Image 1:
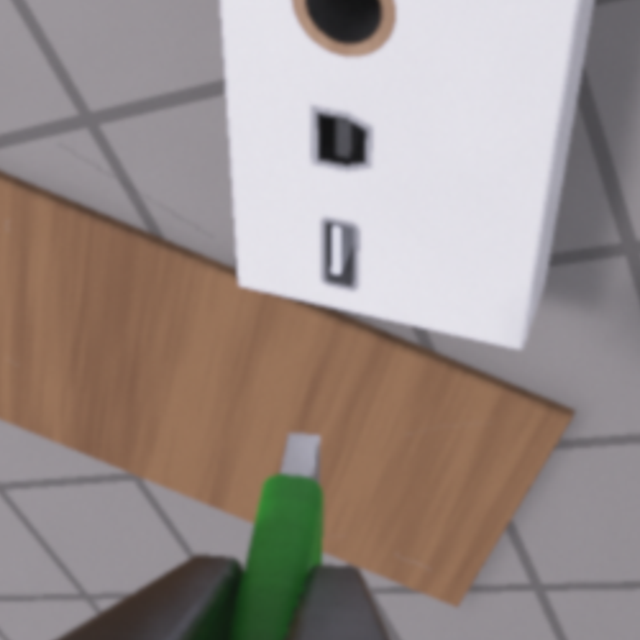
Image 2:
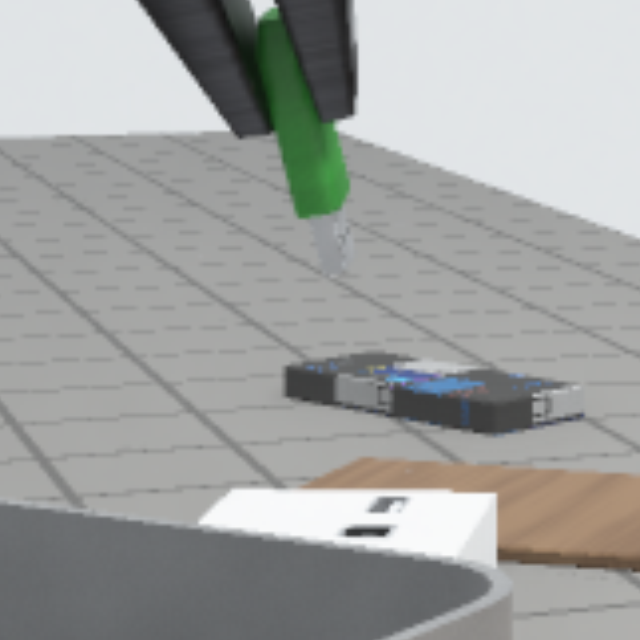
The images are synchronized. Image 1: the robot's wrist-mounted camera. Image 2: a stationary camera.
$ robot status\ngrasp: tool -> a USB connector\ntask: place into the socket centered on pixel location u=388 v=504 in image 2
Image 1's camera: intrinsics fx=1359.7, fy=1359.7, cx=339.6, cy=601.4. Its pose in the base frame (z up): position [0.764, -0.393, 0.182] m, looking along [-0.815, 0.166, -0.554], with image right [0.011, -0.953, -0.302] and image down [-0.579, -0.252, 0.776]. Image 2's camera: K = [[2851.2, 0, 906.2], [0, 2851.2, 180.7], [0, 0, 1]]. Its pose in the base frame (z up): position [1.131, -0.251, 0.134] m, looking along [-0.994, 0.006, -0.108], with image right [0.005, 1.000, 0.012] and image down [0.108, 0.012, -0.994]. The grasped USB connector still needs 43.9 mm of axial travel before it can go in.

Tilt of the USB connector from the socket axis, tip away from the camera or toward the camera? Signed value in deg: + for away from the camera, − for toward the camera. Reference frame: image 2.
7
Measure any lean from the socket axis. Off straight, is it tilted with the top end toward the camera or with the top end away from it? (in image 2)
Top toward
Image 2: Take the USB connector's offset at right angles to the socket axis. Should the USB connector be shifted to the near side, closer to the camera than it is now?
Yes
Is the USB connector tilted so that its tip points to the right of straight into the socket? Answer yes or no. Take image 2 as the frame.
yes
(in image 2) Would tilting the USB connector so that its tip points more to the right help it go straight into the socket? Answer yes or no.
no
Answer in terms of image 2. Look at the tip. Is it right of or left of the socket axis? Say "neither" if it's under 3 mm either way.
Left
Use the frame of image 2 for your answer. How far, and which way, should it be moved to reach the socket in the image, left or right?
8.3 mm right
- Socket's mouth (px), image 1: (340, 254)
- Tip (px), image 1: (304, 466)
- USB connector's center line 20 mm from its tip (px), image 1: (286, 562)
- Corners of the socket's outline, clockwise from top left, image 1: (325, 220), (355, 227), (353, 287), (325, 281)
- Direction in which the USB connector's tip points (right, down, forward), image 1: [0.11, -0.71, 0.69]
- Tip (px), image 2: (339, 266)
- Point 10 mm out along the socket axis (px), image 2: (387, 451)
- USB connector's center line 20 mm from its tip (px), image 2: (314, 161)
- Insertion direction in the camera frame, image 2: [-0.01, 0.99, 0.11]
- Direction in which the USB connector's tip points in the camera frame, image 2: [0.18, 0.95, 0.26]
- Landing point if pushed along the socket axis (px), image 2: (342, 503)
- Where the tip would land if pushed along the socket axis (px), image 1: (390, 270)
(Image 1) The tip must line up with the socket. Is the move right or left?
Left
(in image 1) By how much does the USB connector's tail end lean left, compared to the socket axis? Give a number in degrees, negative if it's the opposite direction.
-8
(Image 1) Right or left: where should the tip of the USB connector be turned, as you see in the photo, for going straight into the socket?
right
